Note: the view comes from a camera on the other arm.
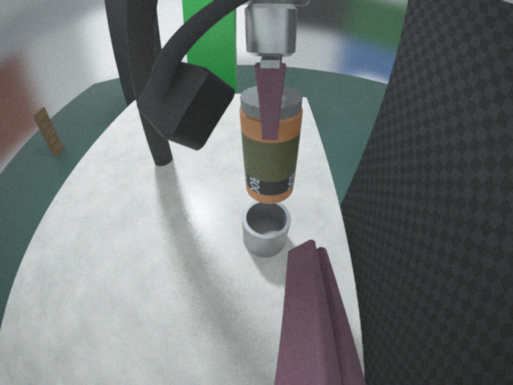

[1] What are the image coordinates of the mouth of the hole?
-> [266, 217]
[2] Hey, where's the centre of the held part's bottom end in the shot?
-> [269, 186]
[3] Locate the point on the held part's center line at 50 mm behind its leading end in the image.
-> [270, 156]
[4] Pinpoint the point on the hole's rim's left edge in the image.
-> [246, 215]
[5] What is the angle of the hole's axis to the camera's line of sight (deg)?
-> 36°
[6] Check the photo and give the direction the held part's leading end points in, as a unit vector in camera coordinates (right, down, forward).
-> [0.02, 0.66, 0.76]
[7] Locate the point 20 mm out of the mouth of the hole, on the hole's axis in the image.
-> [267, 209]
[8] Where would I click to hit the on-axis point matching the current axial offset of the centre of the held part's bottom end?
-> [269, 185]
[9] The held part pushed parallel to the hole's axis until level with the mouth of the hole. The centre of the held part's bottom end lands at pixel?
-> [266, 217]
